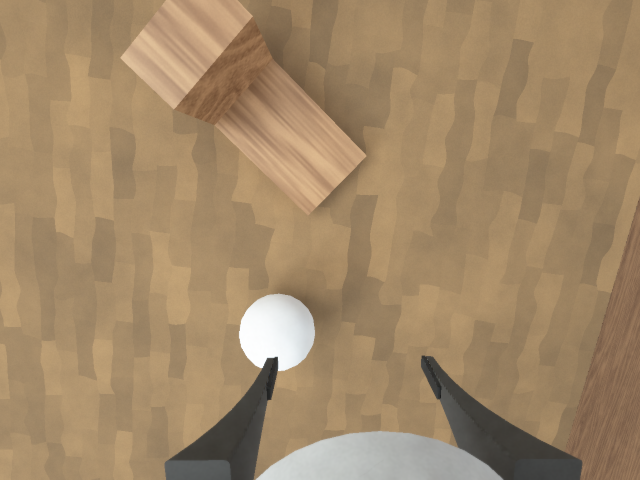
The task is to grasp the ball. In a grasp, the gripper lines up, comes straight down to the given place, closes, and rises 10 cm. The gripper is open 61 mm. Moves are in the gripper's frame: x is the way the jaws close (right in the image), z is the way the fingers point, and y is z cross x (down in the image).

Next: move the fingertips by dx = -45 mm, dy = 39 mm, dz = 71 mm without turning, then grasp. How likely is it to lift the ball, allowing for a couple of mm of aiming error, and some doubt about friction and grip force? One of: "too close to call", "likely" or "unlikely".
too close to call
